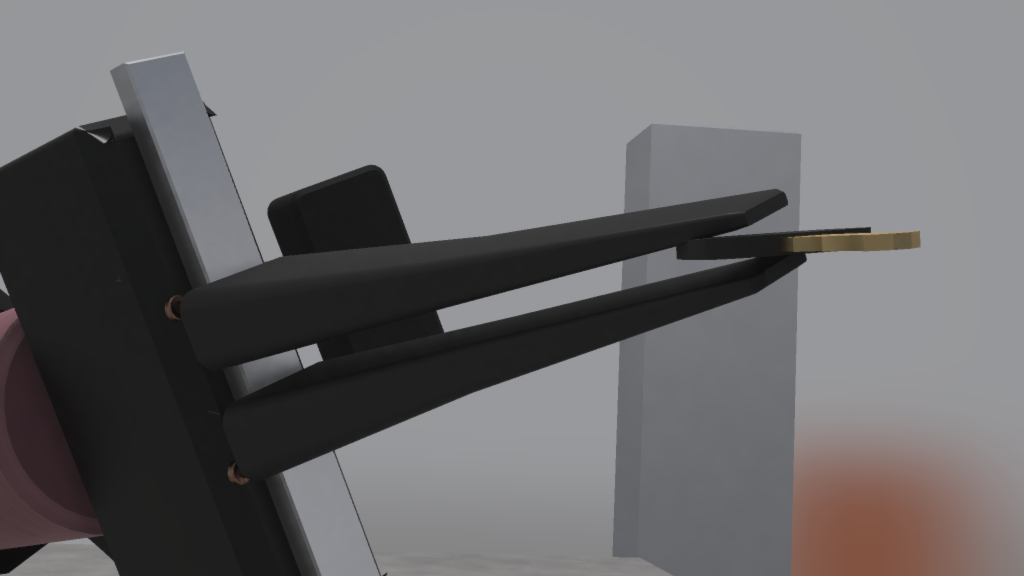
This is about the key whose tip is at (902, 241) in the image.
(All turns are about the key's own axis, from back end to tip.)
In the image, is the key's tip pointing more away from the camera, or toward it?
toward
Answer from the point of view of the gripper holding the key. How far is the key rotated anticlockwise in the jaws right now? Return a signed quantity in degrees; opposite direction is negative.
15.8
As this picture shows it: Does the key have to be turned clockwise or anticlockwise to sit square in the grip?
anticlockwise
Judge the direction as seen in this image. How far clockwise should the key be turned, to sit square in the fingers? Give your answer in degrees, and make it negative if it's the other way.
-15.8
